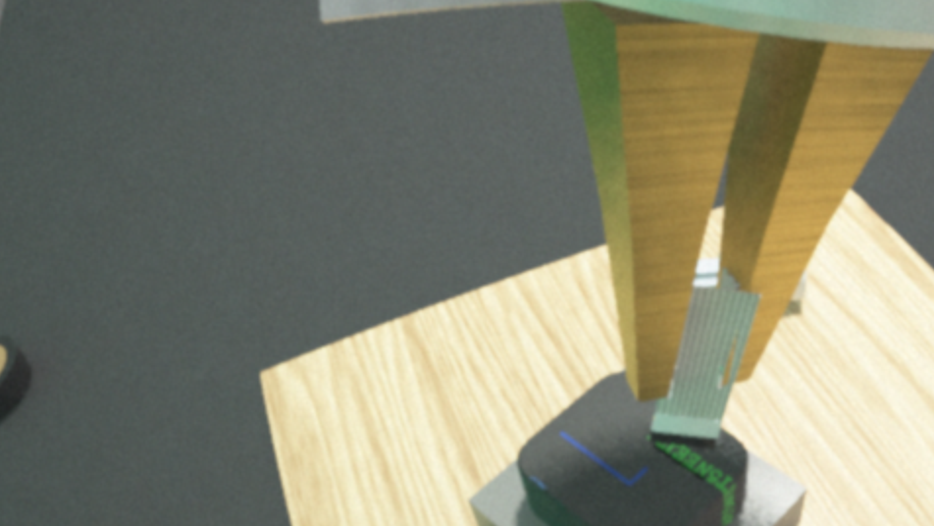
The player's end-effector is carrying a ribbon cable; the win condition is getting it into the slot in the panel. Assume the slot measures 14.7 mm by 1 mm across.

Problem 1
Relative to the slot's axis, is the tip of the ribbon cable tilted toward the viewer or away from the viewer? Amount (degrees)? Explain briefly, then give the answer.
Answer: Tip at (681, 444)
30 mm back along its center line: (705, 352)
If it were straight, that would be at (679, 349)
The difference has a component of 1.7 px toward the viewer
At about 3.9 px/mm, that's 1.7 / 3.9 = 0.4 mm
Its top leans asin(0.4 / 30) = 1° that way, so its tip points away from the viewer
Answer: away, 1 deg
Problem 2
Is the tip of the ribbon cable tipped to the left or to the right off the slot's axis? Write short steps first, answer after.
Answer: Tip at (681, 444)
30 mm back along its center line: (705, 352)
If it were straight, that would be at (679, 349)
The difference has a component of 26.2 px to the right
At about 5.31 px/mm, that's 26.2 / 5.31 = 4.9 mm
Its top leans asin(4.9 / 30) = 9° that way, so its tip points to the left
Answer: left
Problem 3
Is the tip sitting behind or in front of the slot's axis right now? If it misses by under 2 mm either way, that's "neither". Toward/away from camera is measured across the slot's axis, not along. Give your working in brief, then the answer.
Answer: Tip at (681, 444), slot at (678, 461)
Gap along the axis ≈ 5.9 mm
Pushed straight in, it lands at (682, 460)
Its miss has a component of 0.4 px away from the viewer
Scale that way ≈ 3.69 px/mm
Offset = 0.4 / 3.69 = 0.1 mm
Answer: neither
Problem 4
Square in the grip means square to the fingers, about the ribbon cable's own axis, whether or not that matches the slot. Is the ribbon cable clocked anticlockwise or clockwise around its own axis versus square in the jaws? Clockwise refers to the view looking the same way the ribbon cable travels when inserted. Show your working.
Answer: Across its tip, its midline runs from (650, 441) to (713, 448)
Square in the fingers, that would run from (651, 451) to (710, 438)
So it's rolled about 23° clockwise
Answer: clockwise
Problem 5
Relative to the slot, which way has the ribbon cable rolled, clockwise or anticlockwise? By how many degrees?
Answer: anticlockwise, 39 deg
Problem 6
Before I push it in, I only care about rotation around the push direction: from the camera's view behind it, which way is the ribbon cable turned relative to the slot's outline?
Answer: Counterclockwise
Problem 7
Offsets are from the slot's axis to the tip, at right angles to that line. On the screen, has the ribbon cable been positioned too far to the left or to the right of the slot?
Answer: It has been positioned too far to the right.
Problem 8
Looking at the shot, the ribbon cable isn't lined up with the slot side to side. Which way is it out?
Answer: Right
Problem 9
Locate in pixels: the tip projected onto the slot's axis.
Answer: (677, 445)
